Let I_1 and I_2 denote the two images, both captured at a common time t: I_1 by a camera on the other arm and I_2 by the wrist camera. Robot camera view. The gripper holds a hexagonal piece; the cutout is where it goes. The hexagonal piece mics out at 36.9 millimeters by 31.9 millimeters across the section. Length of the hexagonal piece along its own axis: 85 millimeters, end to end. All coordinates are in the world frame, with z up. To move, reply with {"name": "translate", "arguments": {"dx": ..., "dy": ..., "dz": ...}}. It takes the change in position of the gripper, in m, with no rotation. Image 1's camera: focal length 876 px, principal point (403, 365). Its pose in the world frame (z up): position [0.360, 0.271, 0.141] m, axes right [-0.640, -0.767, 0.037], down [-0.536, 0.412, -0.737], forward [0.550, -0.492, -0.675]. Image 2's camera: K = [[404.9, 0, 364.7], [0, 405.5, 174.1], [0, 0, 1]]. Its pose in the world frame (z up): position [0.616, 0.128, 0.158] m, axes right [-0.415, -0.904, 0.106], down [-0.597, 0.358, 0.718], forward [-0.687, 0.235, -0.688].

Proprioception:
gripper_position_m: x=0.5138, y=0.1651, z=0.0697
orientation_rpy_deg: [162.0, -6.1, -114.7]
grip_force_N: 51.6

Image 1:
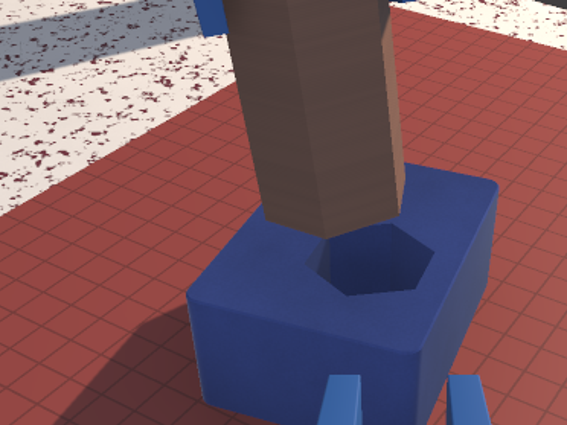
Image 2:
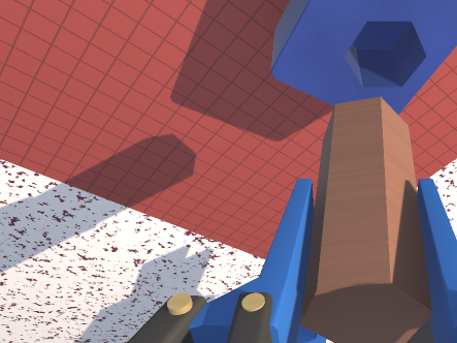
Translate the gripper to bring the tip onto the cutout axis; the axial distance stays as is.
{"name": "translate", "arguments": {"dx": 0.0101, "dy": -0.0187, "dz": 0.0000}}
